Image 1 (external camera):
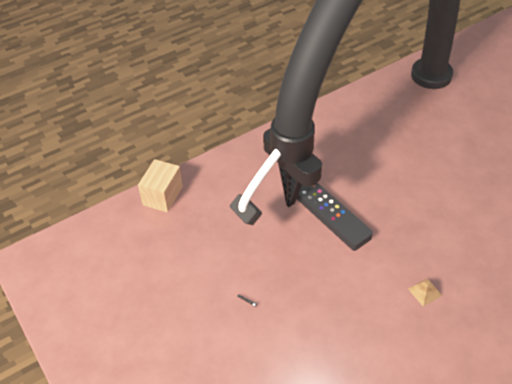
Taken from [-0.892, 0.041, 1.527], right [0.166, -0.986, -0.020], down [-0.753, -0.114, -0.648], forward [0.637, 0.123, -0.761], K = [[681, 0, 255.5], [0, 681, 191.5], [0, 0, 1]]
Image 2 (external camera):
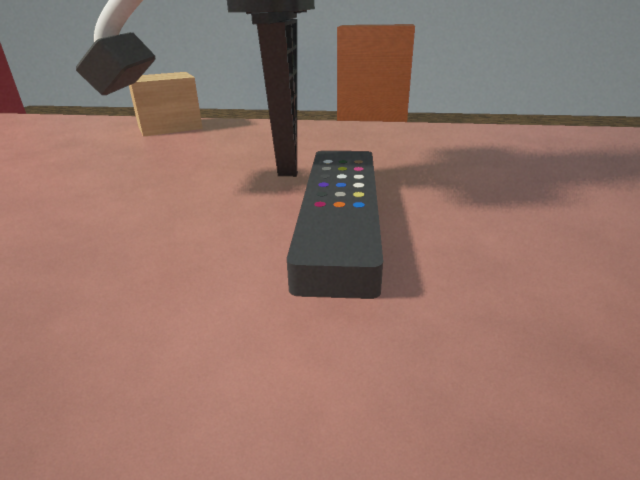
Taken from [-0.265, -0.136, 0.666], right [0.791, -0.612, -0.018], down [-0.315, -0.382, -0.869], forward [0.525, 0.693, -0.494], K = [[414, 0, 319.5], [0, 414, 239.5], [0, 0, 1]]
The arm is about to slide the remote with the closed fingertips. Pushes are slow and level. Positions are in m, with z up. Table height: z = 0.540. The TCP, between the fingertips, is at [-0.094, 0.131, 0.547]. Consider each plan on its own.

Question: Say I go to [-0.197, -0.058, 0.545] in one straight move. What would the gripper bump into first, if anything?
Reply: The remote

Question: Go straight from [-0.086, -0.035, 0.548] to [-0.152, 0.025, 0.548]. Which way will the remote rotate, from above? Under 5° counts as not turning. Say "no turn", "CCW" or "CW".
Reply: CW

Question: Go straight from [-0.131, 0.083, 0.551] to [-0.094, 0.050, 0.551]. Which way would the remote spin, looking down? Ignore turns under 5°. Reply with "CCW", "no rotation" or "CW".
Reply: no rotation
